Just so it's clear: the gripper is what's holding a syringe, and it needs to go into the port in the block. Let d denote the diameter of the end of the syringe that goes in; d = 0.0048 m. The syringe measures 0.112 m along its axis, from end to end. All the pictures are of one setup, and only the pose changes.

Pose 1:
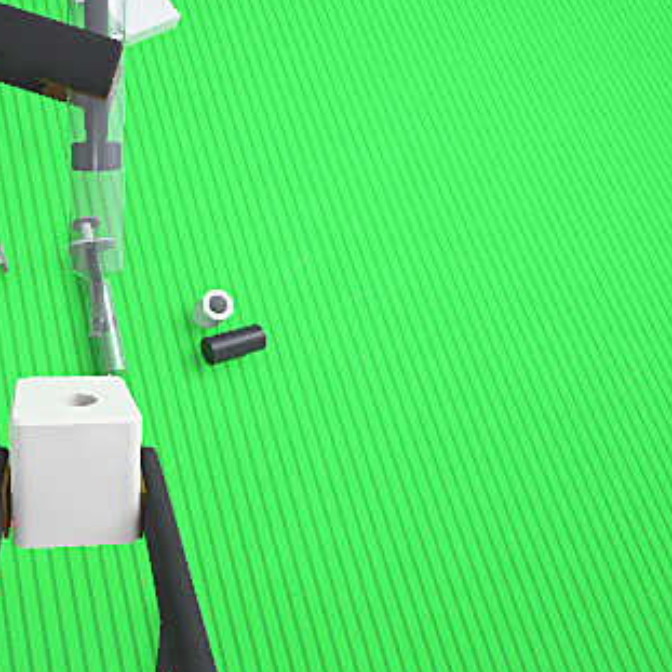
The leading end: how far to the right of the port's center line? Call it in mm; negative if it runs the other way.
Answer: 4.4
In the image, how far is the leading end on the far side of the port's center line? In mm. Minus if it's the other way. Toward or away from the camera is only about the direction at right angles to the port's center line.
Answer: 33.0
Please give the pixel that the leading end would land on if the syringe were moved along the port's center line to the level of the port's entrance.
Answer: (95, 359)

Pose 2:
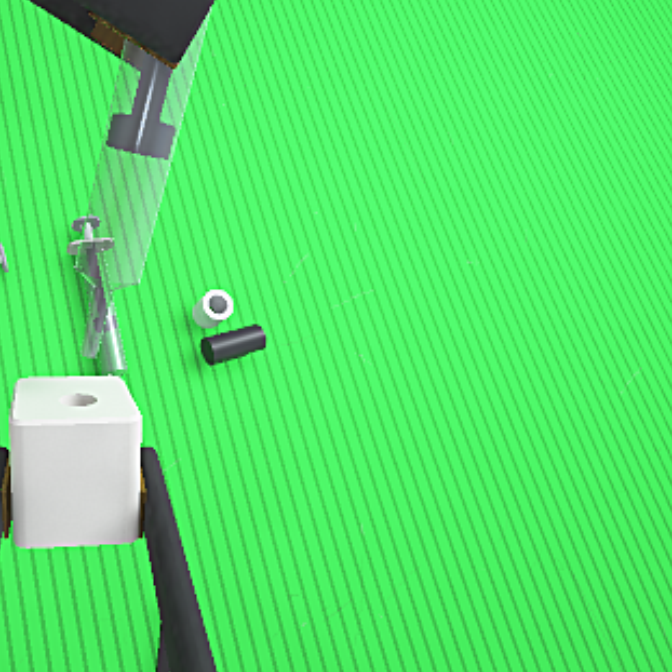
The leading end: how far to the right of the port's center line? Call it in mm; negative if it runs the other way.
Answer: 2.3
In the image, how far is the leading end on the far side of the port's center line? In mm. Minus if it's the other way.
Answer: 6.9
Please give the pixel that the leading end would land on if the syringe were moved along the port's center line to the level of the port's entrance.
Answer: (88, 389)

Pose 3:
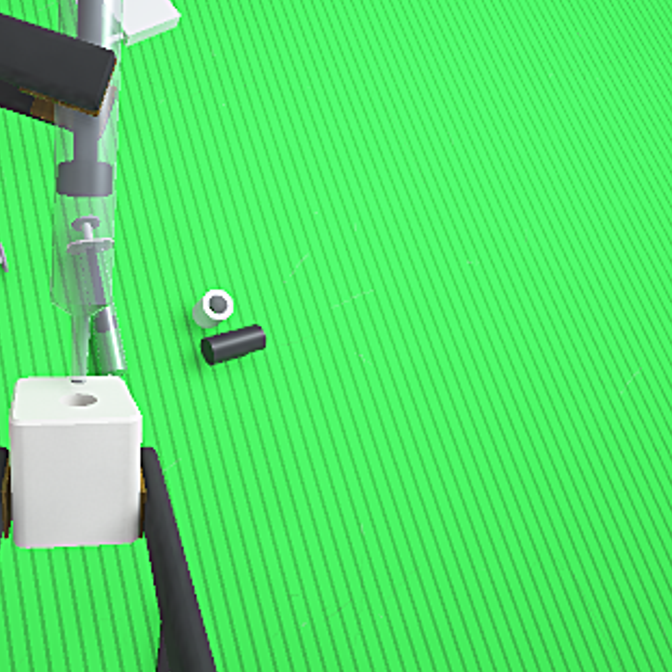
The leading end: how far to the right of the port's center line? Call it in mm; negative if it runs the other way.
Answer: 0.1
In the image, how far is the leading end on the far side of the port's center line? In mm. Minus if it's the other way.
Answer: 11.8
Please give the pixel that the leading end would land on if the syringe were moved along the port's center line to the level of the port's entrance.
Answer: (78, 383)

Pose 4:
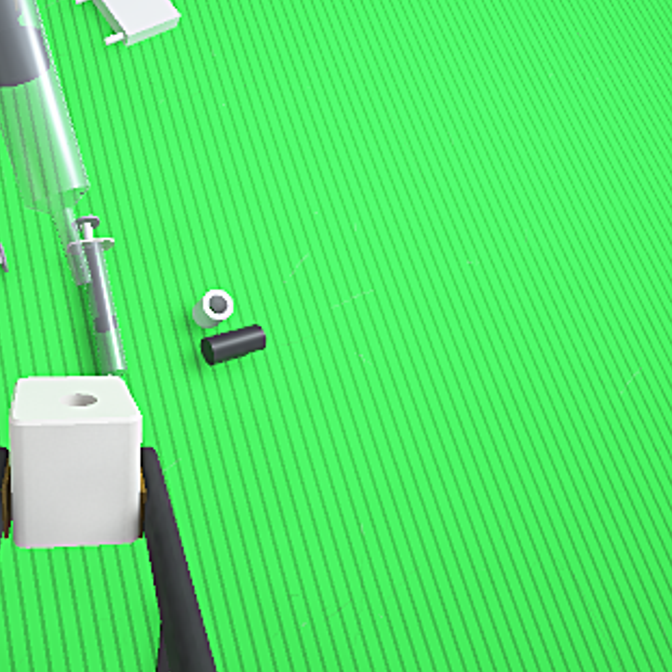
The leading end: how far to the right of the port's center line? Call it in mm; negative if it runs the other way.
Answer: 1.3
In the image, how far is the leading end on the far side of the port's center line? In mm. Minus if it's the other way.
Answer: 4.1
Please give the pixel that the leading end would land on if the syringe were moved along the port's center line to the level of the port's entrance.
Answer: (83, 393)

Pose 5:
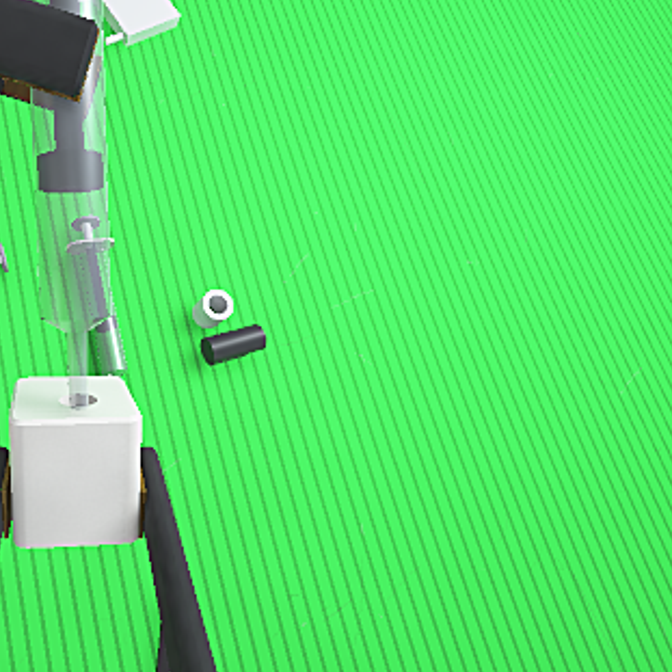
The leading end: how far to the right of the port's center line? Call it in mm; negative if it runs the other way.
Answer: 0.2
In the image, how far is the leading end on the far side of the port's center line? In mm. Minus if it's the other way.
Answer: -5.7
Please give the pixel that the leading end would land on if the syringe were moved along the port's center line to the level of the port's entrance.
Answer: (79, 409)

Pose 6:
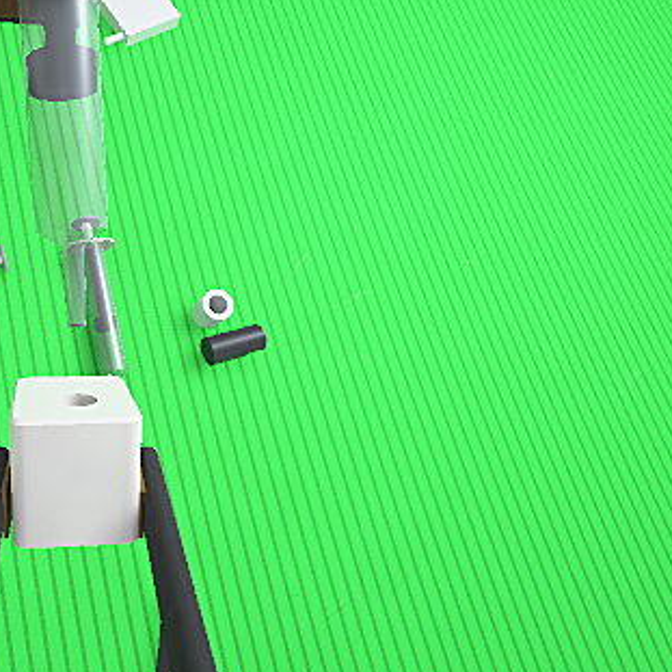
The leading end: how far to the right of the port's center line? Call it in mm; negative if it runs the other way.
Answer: -0.2
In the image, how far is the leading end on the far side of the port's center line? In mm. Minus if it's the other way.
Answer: -4.7
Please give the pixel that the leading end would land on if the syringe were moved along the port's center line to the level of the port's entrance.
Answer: (77, 407)

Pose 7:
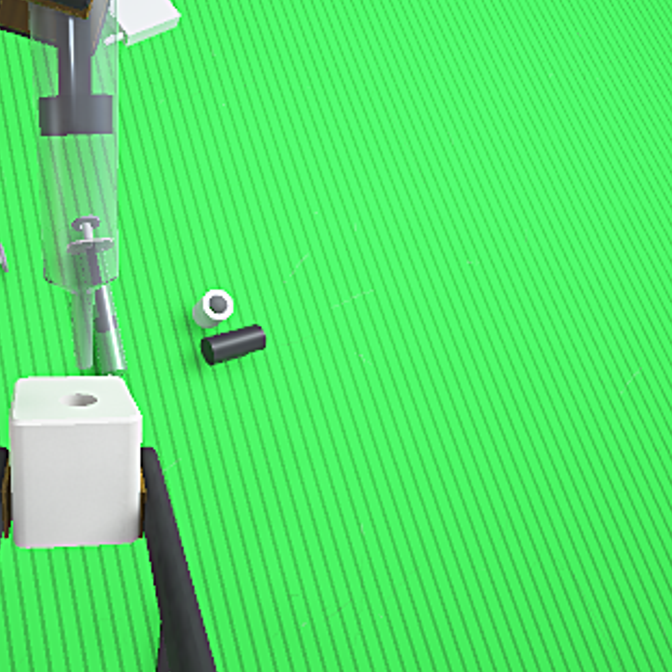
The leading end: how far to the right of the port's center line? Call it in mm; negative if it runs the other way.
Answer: 1.2
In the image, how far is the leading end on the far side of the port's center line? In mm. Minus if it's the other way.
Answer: -4.4
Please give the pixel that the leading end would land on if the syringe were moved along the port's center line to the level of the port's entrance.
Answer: (83, 407)

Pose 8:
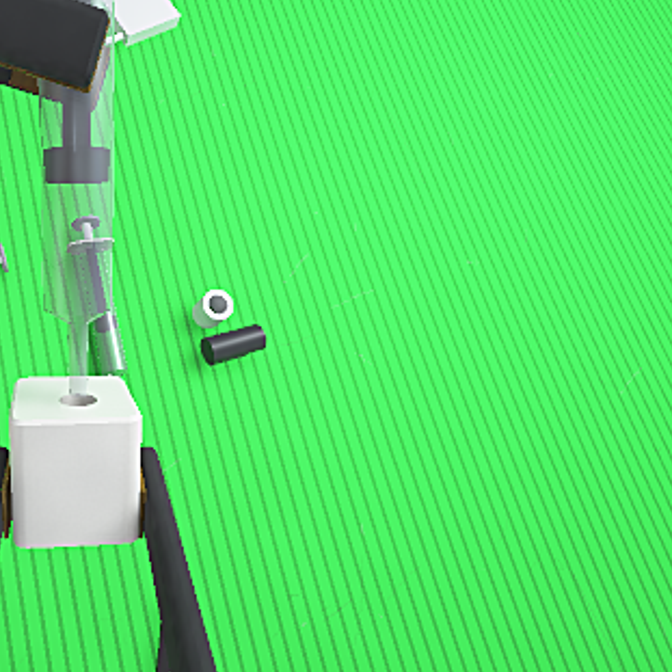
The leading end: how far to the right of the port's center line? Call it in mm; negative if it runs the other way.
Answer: 0.0
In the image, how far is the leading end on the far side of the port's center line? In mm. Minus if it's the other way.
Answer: 0.0
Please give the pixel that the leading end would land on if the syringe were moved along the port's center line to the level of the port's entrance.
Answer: (78, 399)
